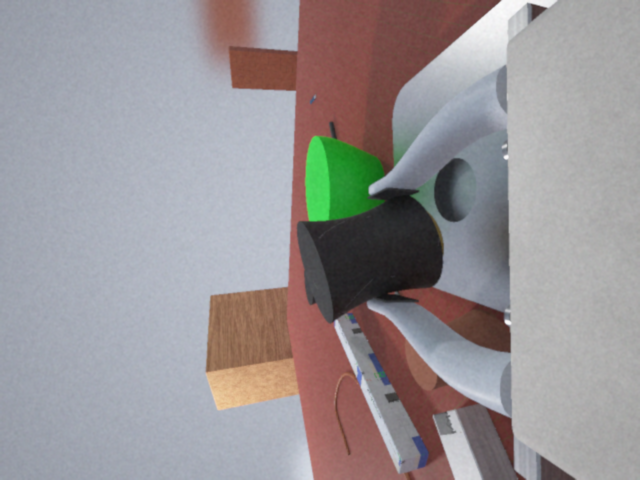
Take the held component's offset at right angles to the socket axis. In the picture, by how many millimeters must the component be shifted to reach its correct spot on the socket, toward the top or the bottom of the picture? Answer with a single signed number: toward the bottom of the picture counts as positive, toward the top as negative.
-22.1 mm
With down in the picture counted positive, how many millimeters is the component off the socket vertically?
22.1 mm
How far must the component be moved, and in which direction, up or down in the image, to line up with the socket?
22.1 mm up
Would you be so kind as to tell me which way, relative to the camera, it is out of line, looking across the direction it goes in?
Toward the camera
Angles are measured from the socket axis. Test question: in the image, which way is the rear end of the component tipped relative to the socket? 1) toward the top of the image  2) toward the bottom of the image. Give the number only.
2
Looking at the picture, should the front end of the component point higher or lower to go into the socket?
lower
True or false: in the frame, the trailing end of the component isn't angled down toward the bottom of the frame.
False
